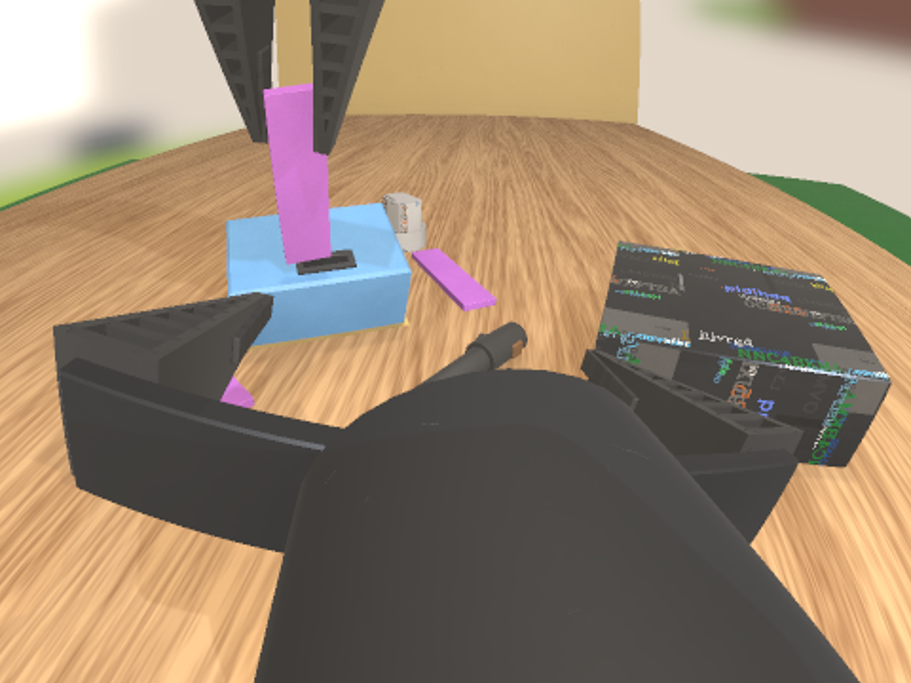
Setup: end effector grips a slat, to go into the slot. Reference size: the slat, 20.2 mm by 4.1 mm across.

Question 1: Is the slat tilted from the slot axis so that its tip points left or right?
Right
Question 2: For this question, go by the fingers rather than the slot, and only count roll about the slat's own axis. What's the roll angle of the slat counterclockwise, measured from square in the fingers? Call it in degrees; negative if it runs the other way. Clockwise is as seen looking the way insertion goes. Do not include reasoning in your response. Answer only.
30
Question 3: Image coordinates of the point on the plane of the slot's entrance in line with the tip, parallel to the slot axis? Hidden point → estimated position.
[308, 269]
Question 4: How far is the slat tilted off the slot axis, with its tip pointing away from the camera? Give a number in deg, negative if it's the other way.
6
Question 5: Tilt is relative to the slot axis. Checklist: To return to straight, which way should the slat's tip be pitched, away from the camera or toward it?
The tip should be pitched 6° toward the camera.
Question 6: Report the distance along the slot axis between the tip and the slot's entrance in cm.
0.7 cm
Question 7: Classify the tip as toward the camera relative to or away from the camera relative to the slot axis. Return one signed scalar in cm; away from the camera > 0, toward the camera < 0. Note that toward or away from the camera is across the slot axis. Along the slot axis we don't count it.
-0.5
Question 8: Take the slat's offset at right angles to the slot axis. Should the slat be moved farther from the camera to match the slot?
Yes
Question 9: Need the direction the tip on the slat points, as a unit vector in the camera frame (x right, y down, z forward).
[-0.07, 0.67, 0.74]
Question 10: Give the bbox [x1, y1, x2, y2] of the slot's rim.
[302, 254, 348, 267]
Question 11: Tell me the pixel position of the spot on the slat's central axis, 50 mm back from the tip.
[299, 169]
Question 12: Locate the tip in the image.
[308, 257]
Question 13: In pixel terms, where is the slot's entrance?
[325, 260]
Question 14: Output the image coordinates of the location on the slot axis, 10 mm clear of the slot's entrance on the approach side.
[325, 244]
